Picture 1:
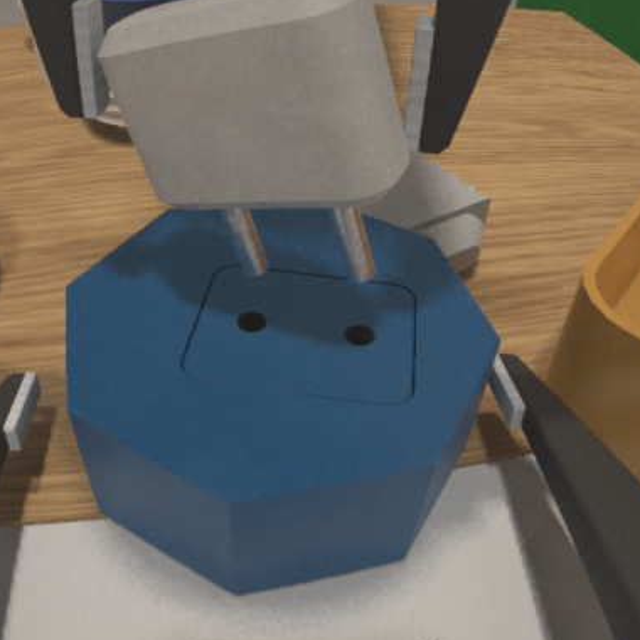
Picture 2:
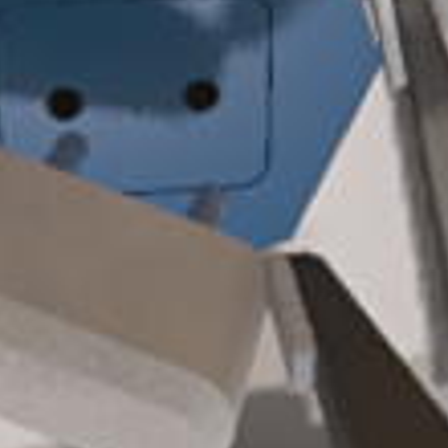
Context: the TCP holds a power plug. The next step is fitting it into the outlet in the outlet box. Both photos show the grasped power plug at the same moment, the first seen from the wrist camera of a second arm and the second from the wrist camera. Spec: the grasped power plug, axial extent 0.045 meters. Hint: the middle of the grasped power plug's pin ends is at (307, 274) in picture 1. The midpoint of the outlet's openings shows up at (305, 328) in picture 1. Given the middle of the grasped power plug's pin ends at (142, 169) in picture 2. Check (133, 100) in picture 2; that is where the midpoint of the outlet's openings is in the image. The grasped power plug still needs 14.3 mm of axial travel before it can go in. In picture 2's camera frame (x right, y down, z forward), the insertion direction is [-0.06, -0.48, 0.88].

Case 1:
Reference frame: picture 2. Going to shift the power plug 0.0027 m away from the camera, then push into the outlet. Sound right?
No. That move goes the wrong way. Tilt the power plug's rear end 18° right and 4° away from the camera, pivoting on its tip. Roll it 17° counterclockwise, as seen from its rear end. Shift the power plug 0.0027 m toward the camera. Then push it straight in.

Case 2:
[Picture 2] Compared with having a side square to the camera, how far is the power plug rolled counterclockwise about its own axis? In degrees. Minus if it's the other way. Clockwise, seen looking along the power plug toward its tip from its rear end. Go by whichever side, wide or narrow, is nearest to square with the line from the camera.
8

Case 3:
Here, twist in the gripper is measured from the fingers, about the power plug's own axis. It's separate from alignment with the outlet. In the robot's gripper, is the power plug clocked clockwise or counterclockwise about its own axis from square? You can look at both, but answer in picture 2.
clockwise
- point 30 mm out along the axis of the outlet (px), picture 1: (314, 179)
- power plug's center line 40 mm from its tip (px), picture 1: (226, 34)
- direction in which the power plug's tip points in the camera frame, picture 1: [0.28, 0.79, 0.55]
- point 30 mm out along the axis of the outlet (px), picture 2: (151, 218)
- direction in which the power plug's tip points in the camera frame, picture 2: [0.26, -0.45, 0.86]
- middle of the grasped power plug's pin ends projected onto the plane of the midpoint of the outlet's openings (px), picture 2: (134, 117)
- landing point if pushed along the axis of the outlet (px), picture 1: (303, 339)

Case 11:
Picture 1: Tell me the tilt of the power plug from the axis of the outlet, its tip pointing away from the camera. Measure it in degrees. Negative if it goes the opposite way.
-3

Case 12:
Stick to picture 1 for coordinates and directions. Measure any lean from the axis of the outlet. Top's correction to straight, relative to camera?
3° toward the camera.

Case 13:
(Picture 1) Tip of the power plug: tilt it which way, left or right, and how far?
18° to the left

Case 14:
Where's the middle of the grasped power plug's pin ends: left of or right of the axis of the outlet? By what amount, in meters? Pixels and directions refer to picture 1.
left, 0.0002 m

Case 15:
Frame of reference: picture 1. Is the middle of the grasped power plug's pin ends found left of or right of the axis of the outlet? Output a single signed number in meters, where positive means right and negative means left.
-0.0002
